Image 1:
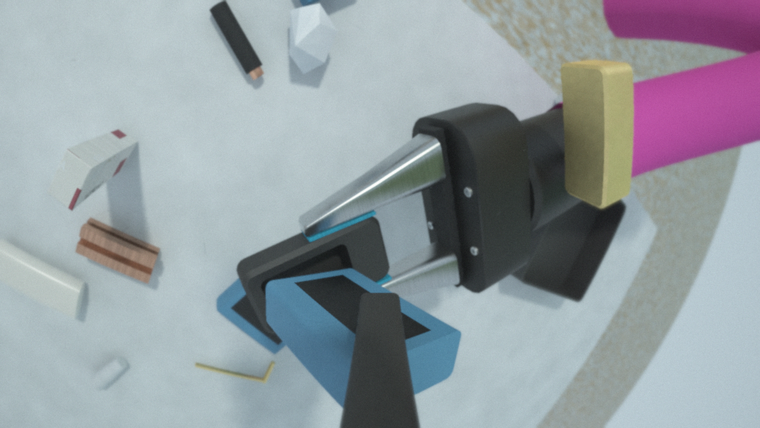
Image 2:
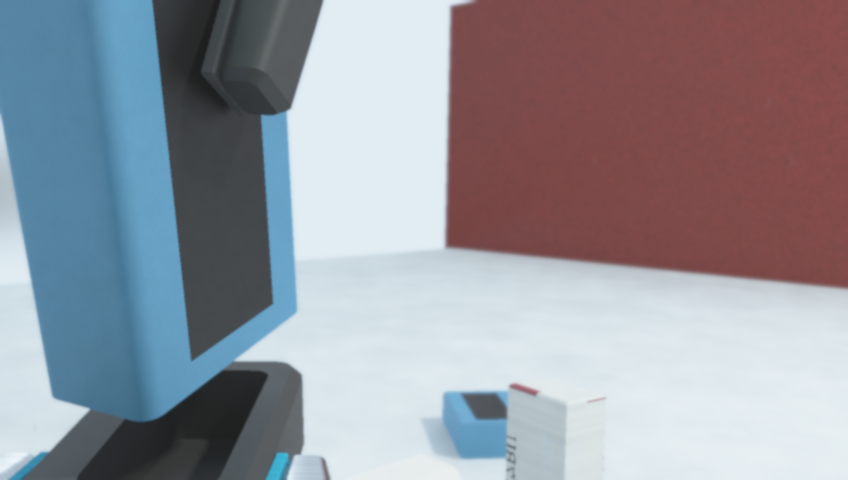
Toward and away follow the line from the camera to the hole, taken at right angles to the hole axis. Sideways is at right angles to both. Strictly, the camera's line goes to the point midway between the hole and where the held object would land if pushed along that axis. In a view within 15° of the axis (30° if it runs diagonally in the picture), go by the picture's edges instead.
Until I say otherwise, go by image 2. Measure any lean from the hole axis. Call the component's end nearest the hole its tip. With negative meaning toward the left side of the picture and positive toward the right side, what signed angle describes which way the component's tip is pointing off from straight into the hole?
+2°
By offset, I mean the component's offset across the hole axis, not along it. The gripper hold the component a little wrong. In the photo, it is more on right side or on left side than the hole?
Right side
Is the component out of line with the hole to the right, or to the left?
right
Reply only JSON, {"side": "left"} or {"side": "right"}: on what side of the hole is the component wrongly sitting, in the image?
{"side": "right"}
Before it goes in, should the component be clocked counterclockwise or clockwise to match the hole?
counterclockwise
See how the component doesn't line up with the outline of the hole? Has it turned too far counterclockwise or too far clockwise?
clockwise
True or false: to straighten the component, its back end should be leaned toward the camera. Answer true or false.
false
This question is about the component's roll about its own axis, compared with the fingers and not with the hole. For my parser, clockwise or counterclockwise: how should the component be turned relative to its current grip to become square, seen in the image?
counterclockwise
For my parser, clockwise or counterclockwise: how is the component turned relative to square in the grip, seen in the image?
clockwise
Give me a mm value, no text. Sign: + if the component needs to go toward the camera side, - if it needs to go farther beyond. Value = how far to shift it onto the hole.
3
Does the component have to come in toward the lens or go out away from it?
in
